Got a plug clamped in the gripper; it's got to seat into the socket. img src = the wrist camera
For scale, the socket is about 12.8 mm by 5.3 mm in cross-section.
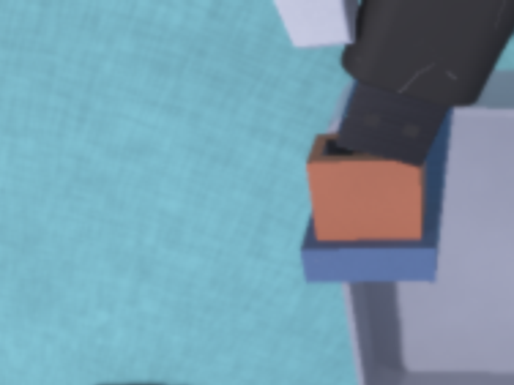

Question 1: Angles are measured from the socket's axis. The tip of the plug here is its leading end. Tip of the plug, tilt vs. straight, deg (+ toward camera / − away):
-4°
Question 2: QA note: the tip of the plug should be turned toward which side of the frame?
Right
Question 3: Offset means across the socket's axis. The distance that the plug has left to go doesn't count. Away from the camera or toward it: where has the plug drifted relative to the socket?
Toward it
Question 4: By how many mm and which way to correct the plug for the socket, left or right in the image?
1.9 mm left
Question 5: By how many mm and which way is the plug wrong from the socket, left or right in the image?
1.9 mm right
